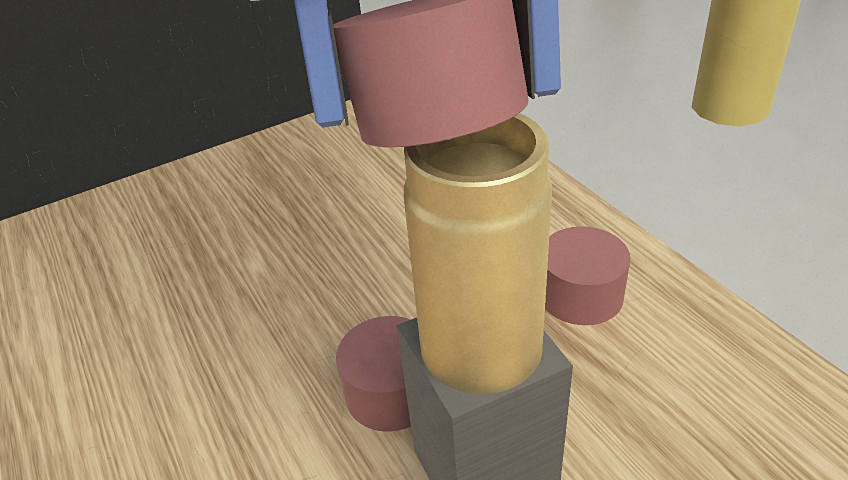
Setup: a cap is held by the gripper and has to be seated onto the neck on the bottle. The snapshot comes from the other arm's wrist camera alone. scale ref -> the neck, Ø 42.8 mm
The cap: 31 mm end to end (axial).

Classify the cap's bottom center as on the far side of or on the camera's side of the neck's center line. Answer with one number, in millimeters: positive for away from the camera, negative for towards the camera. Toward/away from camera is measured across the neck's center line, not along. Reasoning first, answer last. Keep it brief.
Bottom at (443, 118), neck at (475, 141)
Gap along the axis ≈ 9.7 mm
Pushed straight on, it lands at (445, 147)
Its miss has a component of 4.4 px towards the camera
Scale that way ≈ 1.87 px/mm
Offset = 4.4 / 1.87 = 2.4 mm
=> -2.4
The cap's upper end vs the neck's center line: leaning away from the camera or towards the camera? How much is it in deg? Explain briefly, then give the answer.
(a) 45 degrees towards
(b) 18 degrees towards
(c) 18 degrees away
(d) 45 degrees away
If it were straight, the cap would be seen about 59° from end-on
It's seen about 77° from end-on
Its upper end leans 77 - 59 = 18° away from the camera, so its bottom points towards the camera
=> c
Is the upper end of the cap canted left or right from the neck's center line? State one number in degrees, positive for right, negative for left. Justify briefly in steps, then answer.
Bottom at (443, 118)
30 mm back along its center line: (420, 10)
If it were straight, that would be at (437, 16)
The difference has a component of 18.3 px left
At about 3.83 px/mm, that's 18.3 / 3.83 = 4.8 mm
Its upper end leans asin(4.8 / 30) = 9° that way, so its bottom points right
=> -9
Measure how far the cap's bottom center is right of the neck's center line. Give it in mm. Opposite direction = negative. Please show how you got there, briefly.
Bottom at (443, 118), neck at (475, 141)
Gap along the axis ≈ 9.7 mm
Pushed straight on, it lands at (445, 147)
Its miss has a component of 30.4 px left
Scale that way ≈ 3.41 px/mm
Offset = 30.4 / 3.41 = 8.9 mm
=> -8.9
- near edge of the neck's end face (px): (478, 182)
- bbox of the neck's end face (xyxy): [406, 106, 546, 182]
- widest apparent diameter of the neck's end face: 140 px
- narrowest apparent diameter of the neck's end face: 76 px
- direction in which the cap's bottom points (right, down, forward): [0.22, 0.90, 0.38]
